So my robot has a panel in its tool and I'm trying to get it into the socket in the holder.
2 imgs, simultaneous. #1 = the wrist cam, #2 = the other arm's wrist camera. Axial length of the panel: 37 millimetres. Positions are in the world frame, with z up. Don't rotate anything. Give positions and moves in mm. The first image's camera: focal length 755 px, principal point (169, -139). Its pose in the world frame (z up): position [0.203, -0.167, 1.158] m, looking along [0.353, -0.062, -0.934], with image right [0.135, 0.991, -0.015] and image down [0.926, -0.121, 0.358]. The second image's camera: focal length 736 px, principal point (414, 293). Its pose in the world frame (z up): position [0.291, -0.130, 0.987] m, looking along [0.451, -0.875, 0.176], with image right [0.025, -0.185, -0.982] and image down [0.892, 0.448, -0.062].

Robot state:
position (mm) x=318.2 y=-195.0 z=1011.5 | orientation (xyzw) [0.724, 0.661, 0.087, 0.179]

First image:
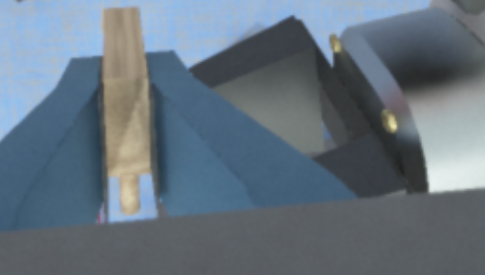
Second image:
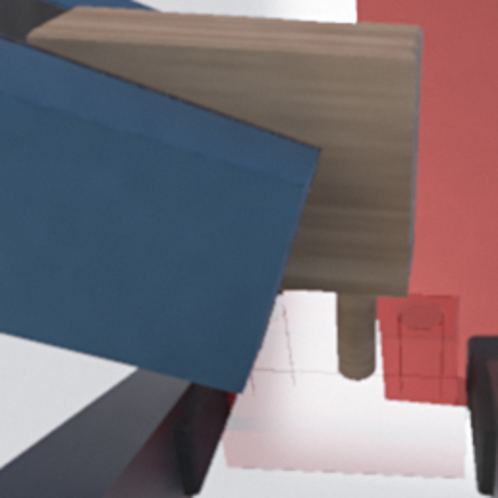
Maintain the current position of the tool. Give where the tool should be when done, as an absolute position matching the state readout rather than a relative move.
x=318.2 y=-195.0 z=1011.5
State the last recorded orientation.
[0.724, 0.661, 0.087, 0.179]
